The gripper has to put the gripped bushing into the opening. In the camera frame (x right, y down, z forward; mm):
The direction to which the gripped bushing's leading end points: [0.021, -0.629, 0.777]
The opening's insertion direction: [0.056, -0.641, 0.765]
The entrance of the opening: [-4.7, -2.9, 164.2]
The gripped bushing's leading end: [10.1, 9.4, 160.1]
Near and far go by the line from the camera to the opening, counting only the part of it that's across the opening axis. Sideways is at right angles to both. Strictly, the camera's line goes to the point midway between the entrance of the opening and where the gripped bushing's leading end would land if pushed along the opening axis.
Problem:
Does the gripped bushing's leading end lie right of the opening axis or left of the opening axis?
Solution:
Right
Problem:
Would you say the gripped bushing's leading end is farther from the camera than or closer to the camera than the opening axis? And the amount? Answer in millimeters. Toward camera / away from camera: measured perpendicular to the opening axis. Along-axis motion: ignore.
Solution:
6 mm farther
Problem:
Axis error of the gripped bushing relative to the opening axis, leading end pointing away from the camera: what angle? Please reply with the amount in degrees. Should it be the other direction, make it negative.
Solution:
1
